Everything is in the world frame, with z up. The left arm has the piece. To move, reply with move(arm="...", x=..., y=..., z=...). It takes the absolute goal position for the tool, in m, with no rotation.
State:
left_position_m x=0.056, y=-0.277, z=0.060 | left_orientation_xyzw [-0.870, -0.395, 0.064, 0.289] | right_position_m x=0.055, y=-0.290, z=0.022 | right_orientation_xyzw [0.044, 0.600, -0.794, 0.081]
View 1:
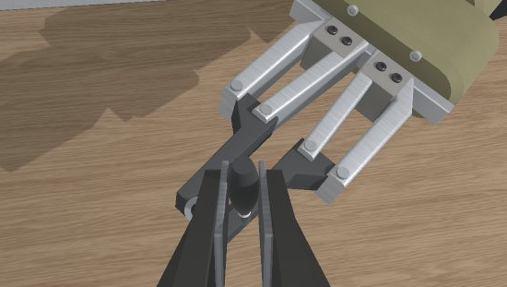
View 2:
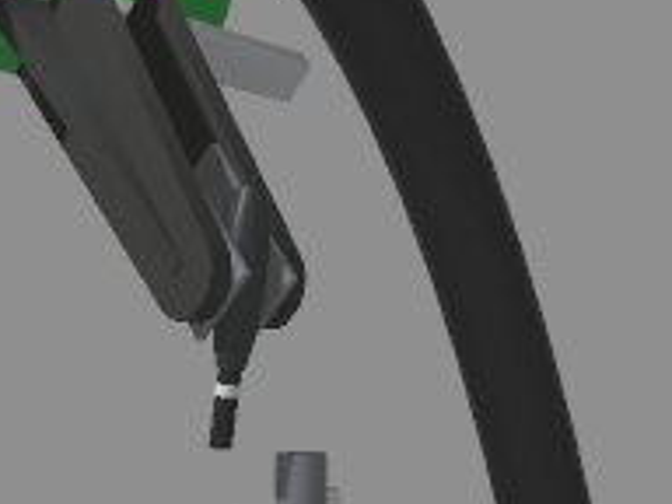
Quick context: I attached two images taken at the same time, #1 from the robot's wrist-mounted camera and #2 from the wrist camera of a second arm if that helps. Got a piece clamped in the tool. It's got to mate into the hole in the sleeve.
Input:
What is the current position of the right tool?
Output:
x=0.055, y=-0.290, z=0.022
